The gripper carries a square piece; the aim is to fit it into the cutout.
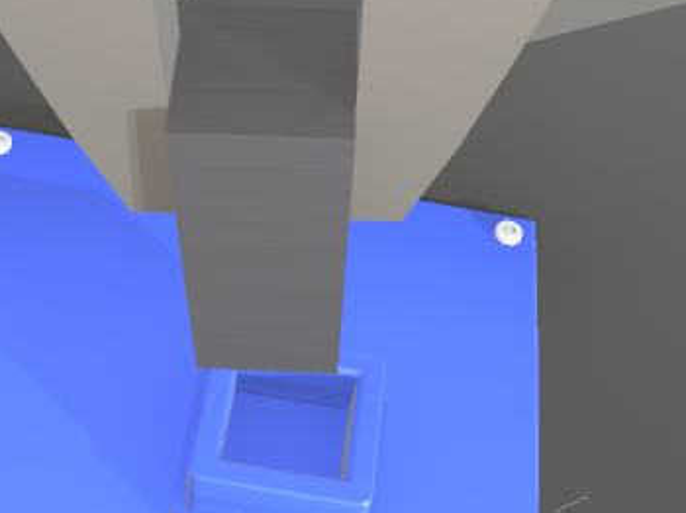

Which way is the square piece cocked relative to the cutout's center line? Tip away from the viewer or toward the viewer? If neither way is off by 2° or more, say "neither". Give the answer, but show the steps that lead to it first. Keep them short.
If it were straight, the square piece would be seen about 38° from end-on
It's seen about 32° from end-on
Its back end leans 38 - 32 = 6° toward the viewer, so its tip points away from the viewer
=> Away

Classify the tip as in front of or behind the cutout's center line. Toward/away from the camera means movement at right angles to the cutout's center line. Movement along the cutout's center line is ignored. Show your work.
Tip at (270, 311), cutout at (291, 414)
Gap along the axis ≈ 20.9 mm
Pushed straight in, it lands at (255, 403)
Its miss has a component of 3.7 px away from the viewer
Scale that way ≈ 6.11 px/mm
Offset = 3.7 / 6.11 = 0.6 mm
=> Behind

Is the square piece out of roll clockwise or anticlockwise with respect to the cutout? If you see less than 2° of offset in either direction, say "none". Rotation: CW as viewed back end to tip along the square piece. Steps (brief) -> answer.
Across its tip, its midline runs from (202, 308) to (339, 314)
Matched to the cutout, that would run from (203, 303) to (338, 319)
So it's rolled about 5° anticlockwise
=> Anticlockwise

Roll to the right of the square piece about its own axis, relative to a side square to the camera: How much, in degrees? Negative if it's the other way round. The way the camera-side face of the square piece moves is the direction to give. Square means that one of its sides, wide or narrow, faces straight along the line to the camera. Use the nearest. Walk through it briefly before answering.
Across its tip, its midline runs from (202, 308) to (339, 314)
Square to the camera, that would run from (202, 313) to (339, 309)
So it's rolled about 4° to the left
=> -4
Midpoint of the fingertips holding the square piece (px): (268, 189)
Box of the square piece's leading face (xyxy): [196, 252, 340, 374]
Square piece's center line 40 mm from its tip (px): (265, 83)
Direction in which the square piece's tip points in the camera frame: [0.00, 0.61, 0.79]
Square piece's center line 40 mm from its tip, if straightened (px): (314, 59)
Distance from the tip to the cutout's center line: 5.3 mm
